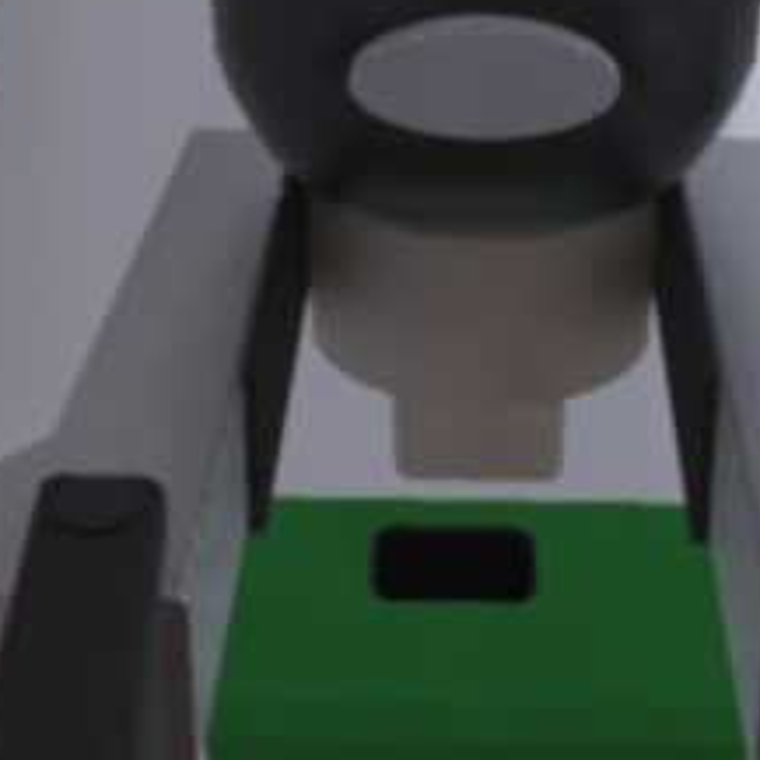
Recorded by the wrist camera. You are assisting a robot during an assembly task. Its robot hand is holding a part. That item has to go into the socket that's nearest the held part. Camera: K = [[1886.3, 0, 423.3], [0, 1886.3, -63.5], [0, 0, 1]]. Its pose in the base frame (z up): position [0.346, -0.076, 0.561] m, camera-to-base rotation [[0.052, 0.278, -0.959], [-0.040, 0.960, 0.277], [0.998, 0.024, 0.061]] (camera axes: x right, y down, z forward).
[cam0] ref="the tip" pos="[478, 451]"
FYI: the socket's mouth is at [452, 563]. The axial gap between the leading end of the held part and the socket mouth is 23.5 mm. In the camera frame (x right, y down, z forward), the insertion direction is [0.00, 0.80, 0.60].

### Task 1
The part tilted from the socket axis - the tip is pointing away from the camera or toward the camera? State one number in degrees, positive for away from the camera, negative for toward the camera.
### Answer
-5
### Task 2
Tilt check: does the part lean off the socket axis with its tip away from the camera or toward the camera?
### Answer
Toward
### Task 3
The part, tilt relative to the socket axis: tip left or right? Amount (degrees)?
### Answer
0 degrees
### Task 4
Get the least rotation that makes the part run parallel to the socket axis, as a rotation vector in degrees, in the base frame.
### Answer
[0, 0, 5]
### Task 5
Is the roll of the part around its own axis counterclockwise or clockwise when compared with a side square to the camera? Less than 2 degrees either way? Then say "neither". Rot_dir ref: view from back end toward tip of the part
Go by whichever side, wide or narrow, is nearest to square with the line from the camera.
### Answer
neither
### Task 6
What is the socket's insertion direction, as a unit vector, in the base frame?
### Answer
[-0.35, 0.93, 0.06]
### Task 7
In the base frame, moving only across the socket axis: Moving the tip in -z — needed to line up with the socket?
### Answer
Yes
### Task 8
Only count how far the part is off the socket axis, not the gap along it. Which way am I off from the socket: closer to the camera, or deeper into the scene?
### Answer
Closer to the camera.
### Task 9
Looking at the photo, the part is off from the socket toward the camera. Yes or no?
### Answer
Yes
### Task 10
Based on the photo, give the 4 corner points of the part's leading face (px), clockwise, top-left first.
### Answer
[400, 421], [556, 425], [558, 482], [397, 479]
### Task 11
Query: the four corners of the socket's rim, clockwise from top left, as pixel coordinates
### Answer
[374, 527], [531, 530], [533, 599], [371, 597]
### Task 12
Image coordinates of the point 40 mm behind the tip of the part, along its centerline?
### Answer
[484, 63]
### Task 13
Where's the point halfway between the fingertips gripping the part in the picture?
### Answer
[481, 203]
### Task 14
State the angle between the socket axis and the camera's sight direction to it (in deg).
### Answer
35 degrees
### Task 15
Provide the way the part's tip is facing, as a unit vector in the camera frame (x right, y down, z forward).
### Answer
[0.00, 0.85, 0.53]
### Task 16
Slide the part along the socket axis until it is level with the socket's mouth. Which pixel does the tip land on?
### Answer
[473, 615]
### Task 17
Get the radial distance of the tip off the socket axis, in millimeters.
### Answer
6 mm
